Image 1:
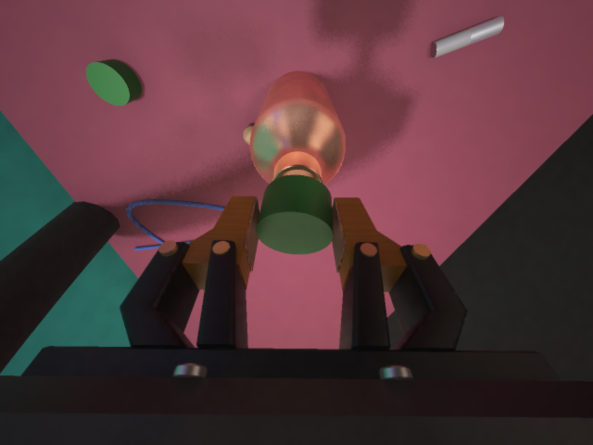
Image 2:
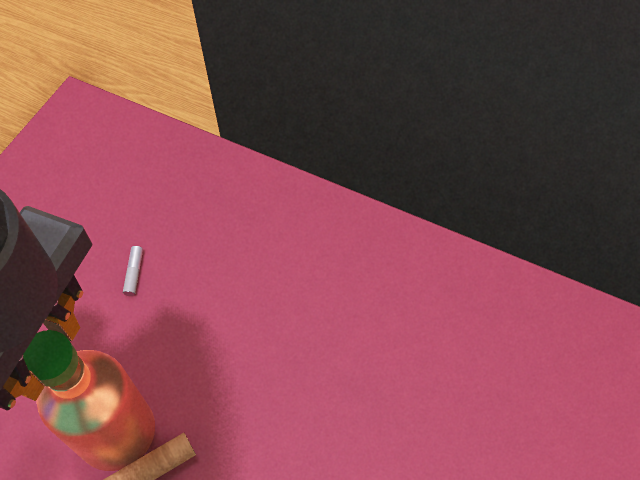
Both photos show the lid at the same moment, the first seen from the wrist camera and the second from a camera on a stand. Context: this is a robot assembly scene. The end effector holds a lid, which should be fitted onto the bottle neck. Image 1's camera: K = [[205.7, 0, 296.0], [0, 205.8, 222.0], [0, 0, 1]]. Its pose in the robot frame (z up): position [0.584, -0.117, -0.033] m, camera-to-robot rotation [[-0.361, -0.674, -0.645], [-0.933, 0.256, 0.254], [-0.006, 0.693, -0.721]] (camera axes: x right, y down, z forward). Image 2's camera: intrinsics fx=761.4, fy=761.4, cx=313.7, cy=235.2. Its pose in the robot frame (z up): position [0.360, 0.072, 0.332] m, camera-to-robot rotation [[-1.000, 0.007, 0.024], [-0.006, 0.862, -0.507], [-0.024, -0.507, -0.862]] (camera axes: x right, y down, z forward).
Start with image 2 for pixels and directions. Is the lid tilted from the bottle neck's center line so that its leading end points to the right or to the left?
left

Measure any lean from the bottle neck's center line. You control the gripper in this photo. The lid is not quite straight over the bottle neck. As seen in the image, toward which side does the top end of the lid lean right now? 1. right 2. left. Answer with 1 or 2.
1

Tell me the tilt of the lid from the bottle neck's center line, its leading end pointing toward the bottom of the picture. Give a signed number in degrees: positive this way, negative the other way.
-7

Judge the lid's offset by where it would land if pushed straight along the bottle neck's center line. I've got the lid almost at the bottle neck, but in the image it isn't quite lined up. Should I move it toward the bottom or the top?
bottom

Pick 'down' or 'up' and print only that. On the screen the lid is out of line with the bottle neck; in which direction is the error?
up

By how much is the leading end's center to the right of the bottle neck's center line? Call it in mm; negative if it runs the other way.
-2.7
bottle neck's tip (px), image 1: (297, 188)
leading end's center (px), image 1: (297, 200)
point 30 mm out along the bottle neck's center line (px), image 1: (297, 231)
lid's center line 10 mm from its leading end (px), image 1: (295, 218)
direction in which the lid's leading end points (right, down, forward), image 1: [0.07, -0.80, 0.59]
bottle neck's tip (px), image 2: (64, 371)
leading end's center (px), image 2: (53, 362)
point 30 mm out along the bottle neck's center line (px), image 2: (48, 354)
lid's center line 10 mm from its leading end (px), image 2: (49, 358)
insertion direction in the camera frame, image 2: [0.02, 0.51, 0.86]
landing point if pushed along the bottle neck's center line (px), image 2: (60, 370)
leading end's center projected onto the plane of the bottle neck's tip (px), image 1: (297, 183)
